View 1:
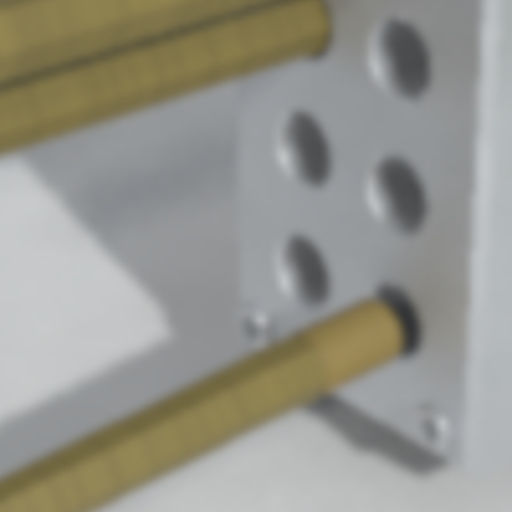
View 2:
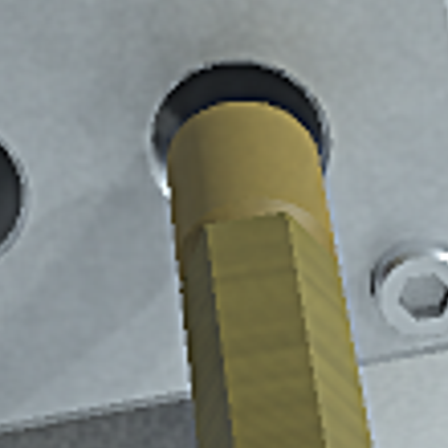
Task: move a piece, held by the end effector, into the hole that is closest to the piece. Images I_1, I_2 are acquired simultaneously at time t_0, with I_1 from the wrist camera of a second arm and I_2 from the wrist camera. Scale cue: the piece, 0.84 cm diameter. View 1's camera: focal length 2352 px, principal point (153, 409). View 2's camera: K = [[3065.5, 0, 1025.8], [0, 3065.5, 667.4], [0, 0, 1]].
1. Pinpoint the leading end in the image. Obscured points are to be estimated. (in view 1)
(383, 326)
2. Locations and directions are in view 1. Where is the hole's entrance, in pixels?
(393, 321)
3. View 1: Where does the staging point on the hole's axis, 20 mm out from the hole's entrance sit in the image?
(266, 373)
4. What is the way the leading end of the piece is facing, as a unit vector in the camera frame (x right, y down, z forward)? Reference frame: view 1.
[0.80, -0.40, 0.45]
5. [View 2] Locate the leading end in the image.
(242, 158)
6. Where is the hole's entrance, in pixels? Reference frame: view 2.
(238, 143)
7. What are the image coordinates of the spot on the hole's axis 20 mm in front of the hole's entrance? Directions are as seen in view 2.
(268, 305)
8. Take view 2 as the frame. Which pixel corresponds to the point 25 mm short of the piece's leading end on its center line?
(279, 409)
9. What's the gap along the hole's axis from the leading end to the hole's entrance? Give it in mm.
1.6 mm
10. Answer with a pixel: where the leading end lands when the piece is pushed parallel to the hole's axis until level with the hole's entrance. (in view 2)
(239, 146)
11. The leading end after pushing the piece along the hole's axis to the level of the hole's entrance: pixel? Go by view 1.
(393, 322)
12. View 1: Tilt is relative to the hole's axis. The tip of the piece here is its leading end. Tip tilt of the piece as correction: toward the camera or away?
As correction, the tip should be tilted 4° away from the camera.
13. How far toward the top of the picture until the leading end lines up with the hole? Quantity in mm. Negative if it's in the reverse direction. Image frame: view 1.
0.2
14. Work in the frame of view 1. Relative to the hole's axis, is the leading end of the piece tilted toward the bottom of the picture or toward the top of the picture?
up
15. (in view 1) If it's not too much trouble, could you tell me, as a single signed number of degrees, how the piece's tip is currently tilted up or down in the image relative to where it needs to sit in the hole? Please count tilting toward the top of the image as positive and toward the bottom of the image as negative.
+4°
